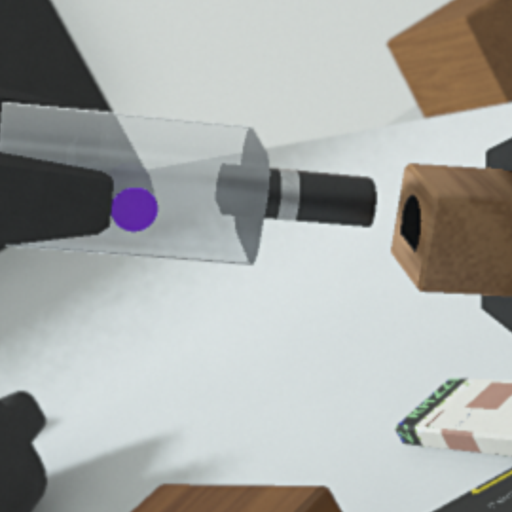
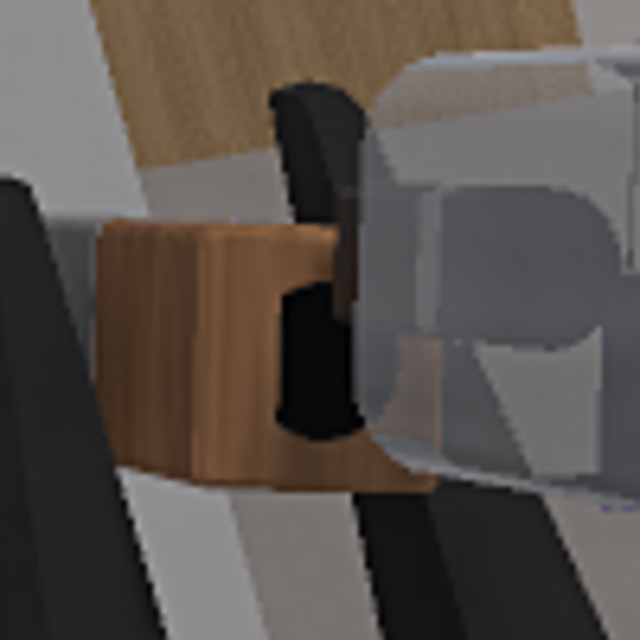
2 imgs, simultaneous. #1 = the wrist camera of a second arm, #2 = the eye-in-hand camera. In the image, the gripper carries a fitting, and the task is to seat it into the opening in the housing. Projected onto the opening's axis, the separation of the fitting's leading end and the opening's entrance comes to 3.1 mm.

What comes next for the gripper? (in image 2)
Move the fitting 4.1 mm down in the image. Then push it straight in.
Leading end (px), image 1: (368, 204)
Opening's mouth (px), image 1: (410, 225)
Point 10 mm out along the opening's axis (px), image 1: (309, 220)
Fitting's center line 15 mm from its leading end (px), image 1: (219, 191)
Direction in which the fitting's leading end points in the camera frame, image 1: [0.98, 0.09, 0.15]
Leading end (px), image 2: (371, 256)
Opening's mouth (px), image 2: (324, 361)
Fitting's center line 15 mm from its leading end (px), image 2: (550, 269)
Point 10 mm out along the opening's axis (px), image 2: (427, 377)
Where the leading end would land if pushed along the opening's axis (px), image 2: (340, 253)
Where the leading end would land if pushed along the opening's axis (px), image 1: (399, 206)

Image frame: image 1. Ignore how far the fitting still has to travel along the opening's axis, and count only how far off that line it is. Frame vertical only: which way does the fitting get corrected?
Toward the bottom
